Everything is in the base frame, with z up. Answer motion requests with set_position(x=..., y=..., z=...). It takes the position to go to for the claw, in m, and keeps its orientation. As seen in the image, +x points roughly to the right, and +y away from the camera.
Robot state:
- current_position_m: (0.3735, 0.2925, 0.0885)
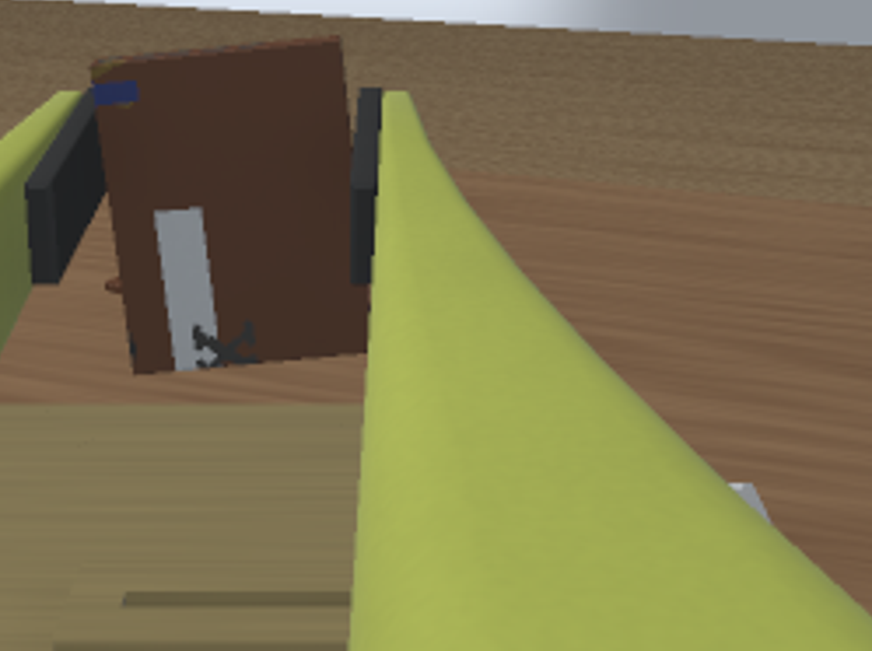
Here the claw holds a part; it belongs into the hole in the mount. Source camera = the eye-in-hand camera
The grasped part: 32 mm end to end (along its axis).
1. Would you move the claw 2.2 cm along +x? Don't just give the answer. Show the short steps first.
Now at (0.3735, 0.2925, 0.0885)
Move by (0.0220, 0.0000, 0.0000)
x: 0.3735 + 0.0220 = 0.3955
y: 0.2925 + 0.0000 = 0.2925
z: 0.0885 + 0.0000 = 0.0885
Answer: set_position(x=0.3955, y=0.2925, z=0.0885)
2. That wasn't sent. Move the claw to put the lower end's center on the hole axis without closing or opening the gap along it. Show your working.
Now at (0.3735, 0.2925, 0.0885)
Move by (0.0002, -0.0085, 0.0000)
x: 0.3735 + 0.0002 = 0.3737
y: 0.2925 - 0.0085 = 0.2840
z: 0.0885 + 0.0000 = 0.0885
Answer: set_position(x=0.3737, y=0.2840, z=0.0885)
